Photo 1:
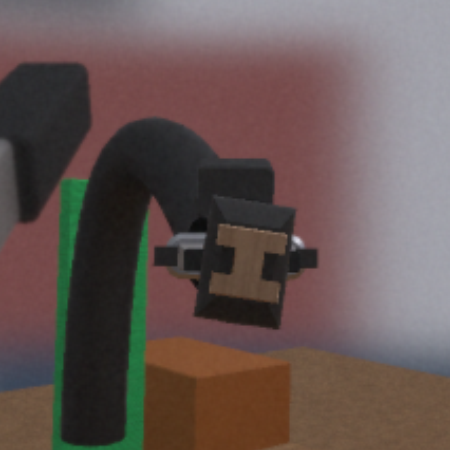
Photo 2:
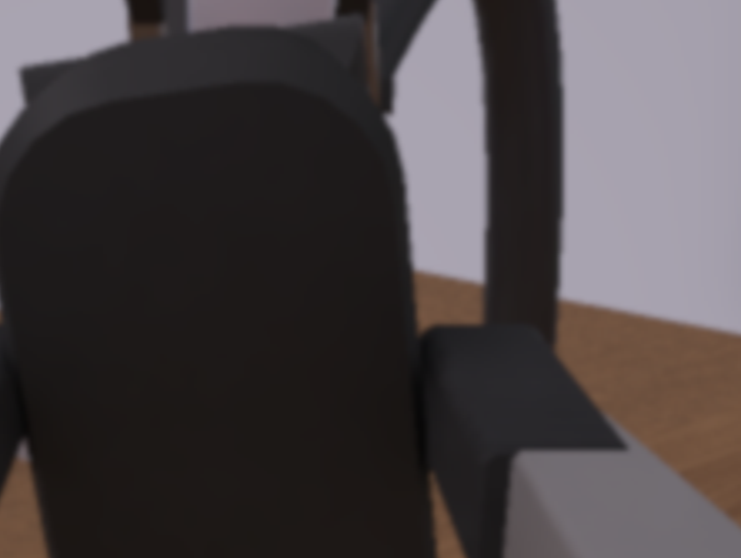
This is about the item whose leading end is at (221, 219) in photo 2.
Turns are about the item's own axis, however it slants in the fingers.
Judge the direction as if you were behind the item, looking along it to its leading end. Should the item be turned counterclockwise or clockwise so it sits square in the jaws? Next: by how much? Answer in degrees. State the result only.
clockwise, 8 degrees
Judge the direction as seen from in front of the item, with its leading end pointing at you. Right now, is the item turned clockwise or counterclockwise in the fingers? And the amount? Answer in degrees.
clockwise, 8 degrees
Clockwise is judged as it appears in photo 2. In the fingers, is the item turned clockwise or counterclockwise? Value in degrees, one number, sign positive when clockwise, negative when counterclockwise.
-8
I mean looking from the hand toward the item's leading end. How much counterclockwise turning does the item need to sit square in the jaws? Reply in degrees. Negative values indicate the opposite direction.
-8
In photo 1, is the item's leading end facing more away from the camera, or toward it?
toward
